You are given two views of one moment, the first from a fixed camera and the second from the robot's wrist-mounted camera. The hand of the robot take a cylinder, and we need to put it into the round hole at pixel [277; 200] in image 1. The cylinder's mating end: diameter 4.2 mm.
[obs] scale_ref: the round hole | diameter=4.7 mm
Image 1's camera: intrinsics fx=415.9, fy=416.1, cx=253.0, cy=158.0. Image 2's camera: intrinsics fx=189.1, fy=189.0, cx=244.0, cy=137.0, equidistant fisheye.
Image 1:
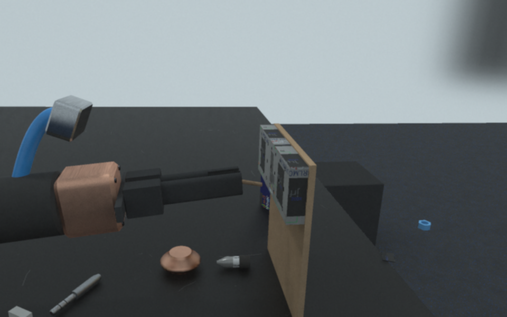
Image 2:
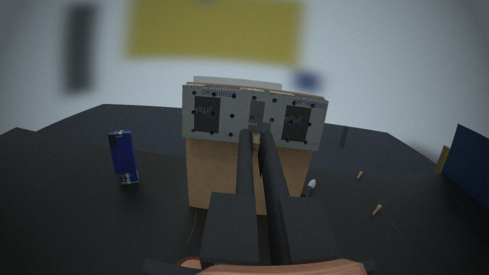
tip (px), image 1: (262, 184)
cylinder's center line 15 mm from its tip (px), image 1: (248, 182)
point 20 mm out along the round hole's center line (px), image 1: (257, 200)
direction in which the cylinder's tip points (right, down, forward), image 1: [0.98, 0.16, 0.14]
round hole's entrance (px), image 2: (287, 140)
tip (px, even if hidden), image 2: (256, 138)
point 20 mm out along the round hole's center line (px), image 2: (291, 148)
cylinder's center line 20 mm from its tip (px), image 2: (255, 142)
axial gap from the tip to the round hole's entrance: 9.5 mm
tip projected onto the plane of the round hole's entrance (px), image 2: (256, 134)
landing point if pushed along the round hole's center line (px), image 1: (271, 184)
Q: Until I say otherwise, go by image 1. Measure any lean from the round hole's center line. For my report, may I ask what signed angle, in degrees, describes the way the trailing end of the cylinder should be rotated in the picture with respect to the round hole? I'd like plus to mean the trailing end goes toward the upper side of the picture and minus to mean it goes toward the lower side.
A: -10°
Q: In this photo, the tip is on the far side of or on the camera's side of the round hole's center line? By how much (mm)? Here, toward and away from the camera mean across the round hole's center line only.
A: 29.4 mm to the far side
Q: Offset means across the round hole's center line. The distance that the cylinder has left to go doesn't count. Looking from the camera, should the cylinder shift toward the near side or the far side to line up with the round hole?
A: Near side
